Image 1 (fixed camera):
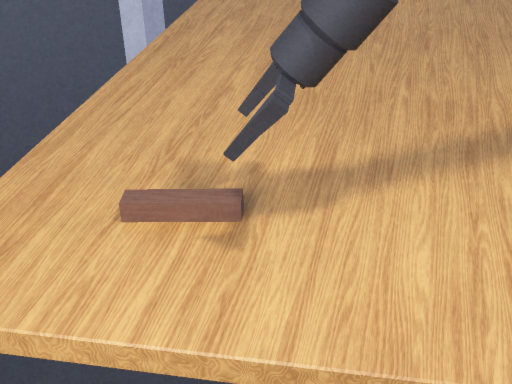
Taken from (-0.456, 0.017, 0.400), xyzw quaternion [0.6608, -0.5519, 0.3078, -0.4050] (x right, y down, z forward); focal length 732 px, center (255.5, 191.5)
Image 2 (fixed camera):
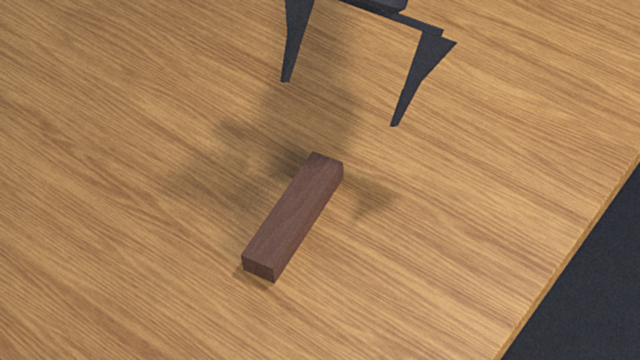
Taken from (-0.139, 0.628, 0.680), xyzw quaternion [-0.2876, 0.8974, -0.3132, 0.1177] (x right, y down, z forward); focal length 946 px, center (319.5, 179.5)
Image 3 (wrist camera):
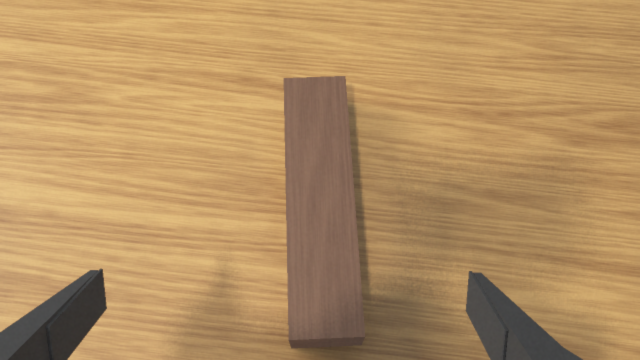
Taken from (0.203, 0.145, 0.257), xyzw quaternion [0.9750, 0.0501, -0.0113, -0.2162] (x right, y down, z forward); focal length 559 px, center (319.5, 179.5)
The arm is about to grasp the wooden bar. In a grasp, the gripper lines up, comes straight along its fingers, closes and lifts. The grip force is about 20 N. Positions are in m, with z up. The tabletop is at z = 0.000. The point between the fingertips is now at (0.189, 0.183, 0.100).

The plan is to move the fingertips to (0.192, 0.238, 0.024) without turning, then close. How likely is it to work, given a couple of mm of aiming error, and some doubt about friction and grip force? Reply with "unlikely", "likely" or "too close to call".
too close to call
